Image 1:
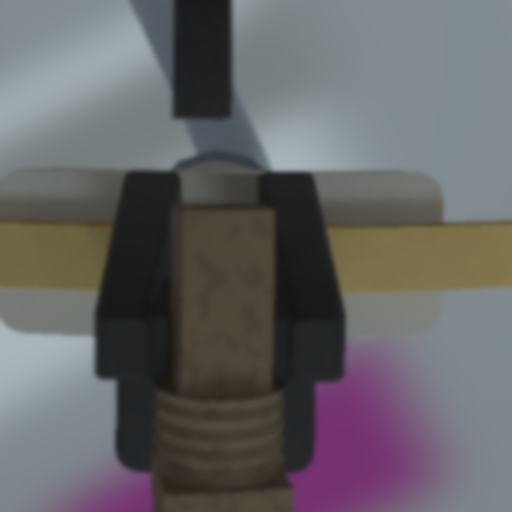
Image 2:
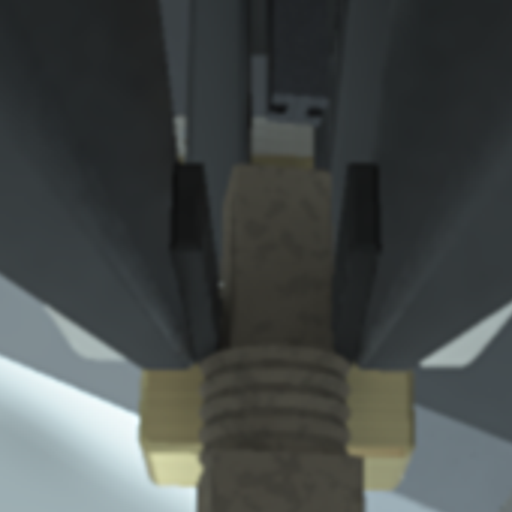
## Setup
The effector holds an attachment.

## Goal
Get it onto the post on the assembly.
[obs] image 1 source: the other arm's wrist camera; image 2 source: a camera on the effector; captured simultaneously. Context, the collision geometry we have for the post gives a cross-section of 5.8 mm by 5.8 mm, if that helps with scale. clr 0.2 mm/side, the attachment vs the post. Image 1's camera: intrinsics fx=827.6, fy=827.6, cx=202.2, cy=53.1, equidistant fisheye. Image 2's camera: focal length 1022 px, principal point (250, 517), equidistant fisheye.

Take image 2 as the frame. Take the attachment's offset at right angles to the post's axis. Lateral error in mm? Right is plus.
-2.3 mm

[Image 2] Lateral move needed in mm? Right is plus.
2.3 mm

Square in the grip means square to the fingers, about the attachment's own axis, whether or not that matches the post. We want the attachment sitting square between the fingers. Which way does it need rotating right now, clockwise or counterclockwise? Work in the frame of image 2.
It needs rotating counterclockwise, by 9°.
